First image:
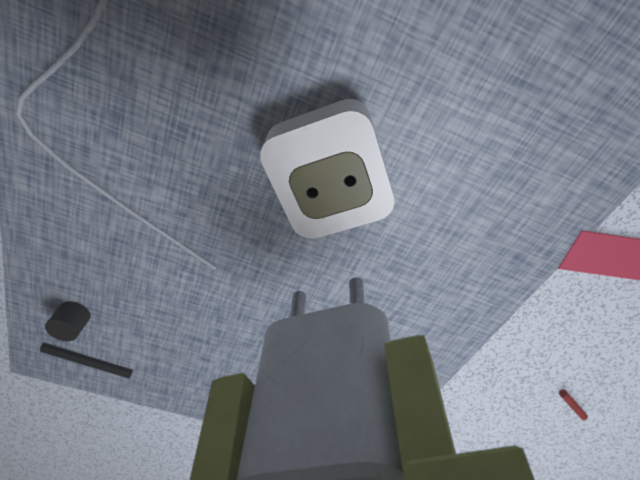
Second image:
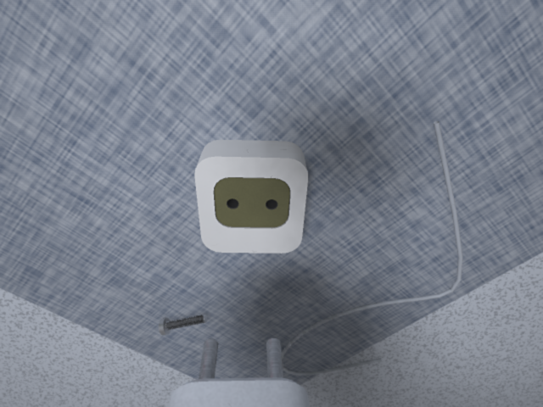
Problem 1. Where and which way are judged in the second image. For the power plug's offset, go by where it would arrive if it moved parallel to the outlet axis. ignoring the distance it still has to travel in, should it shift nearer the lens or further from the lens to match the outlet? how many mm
nearer the lens, 1.8 mm

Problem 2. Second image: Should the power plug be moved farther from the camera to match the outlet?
No

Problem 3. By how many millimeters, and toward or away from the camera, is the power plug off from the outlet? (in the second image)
1.8 mm away from the camera.
